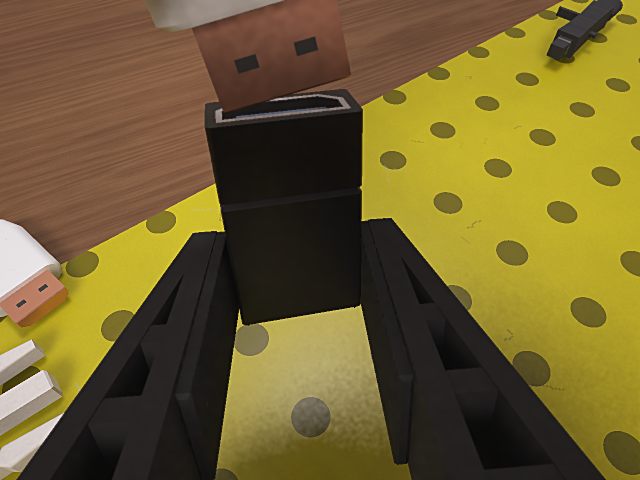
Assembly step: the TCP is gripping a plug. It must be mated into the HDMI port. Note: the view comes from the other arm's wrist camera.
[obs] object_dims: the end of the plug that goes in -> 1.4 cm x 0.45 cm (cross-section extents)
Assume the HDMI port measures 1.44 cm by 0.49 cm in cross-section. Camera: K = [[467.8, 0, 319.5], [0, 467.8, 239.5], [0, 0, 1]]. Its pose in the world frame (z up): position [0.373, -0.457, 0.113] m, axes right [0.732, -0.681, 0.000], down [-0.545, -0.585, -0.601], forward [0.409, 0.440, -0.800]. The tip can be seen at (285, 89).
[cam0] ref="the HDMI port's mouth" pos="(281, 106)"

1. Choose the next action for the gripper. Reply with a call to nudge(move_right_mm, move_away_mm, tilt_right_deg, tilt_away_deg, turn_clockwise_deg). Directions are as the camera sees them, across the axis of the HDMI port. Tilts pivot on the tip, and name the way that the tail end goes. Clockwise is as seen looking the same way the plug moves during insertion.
nudge(-0.7, 5.0, 11, 1, -2)
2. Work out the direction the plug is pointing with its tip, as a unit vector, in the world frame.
[-0.01, -0.35, -0.94]
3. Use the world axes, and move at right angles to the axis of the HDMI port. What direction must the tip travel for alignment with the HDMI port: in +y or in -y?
+y
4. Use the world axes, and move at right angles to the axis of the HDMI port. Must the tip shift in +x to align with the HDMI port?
Yes
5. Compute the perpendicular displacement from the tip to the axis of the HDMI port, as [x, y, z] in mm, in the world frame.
[2.4, 4.2, -1.6]
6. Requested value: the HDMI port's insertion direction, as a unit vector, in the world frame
[-0.18, -0.26, -0.95]
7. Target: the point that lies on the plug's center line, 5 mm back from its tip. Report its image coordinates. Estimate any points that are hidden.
(272, 42)
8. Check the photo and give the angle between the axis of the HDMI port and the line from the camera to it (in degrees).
71.3°
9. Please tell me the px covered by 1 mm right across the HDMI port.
8.2
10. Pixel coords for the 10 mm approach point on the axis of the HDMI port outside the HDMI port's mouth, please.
(273, 17)
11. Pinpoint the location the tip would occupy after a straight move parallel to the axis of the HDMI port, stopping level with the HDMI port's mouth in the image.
(288, 121)
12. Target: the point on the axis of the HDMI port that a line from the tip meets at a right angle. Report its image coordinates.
(278, 77)
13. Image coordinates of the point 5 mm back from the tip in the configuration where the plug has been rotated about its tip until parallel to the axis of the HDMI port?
(281, 40)
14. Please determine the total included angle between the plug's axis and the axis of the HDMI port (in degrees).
11.1°
